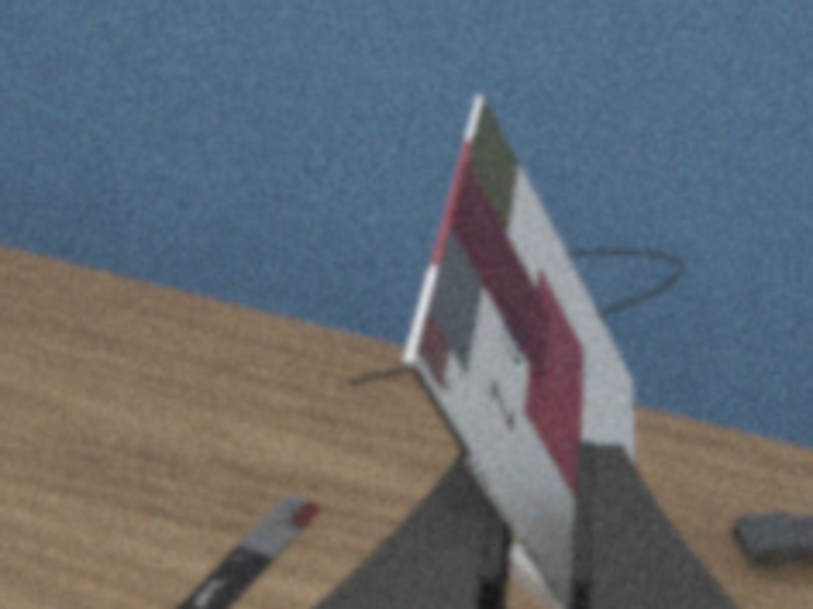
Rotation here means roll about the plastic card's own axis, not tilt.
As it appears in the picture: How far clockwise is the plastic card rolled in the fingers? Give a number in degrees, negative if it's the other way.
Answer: -28
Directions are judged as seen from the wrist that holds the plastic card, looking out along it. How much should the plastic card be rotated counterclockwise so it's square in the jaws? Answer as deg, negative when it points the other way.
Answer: -28
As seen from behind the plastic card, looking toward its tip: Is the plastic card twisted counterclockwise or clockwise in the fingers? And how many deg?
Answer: counterclockwise, 28°
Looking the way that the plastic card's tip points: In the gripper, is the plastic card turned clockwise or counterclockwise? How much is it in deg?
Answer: counterclockwise, 28°
